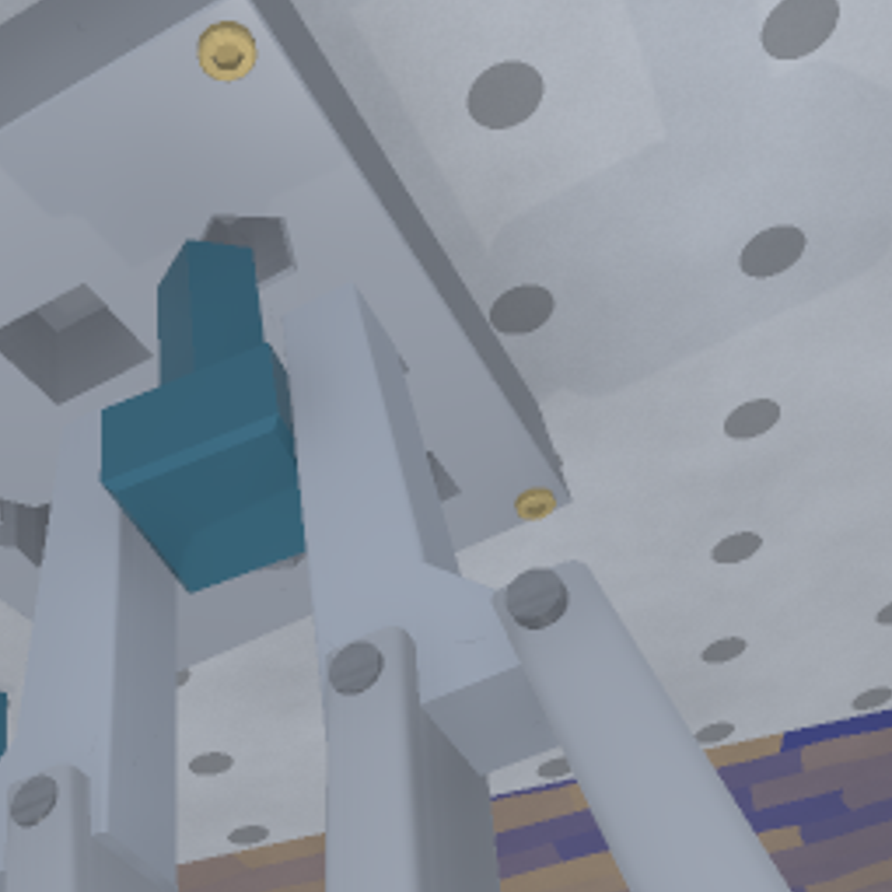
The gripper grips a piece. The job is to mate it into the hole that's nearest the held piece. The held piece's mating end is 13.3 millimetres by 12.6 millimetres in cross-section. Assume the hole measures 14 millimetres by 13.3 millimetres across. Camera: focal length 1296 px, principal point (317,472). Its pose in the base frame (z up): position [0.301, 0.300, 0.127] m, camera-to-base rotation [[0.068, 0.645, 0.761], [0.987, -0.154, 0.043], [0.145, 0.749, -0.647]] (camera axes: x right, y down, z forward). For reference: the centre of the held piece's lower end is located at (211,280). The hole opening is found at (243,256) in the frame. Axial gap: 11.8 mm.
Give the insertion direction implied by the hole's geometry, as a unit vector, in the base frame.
[0.00, 0.00, -1.00]
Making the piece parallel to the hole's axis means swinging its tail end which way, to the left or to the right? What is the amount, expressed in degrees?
right, 2 degrees
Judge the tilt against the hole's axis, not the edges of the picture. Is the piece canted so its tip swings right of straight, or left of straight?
Right
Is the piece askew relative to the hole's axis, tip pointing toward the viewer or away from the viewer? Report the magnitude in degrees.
away, 5 degrees
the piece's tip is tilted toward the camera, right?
no
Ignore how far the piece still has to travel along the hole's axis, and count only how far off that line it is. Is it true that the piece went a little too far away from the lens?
No
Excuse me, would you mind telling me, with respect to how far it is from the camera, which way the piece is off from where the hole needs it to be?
Too near the camera
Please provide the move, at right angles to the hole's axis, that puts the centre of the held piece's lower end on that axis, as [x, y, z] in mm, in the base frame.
[6.6, 4.6, 0.0]
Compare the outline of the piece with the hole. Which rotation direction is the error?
Clockwise
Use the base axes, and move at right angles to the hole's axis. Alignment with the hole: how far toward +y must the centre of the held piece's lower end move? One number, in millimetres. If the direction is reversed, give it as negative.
4.6
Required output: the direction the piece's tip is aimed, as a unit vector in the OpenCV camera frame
[-0.11, -0.69, 0.71]
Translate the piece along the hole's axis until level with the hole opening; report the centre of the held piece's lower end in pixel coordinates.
(203,222)
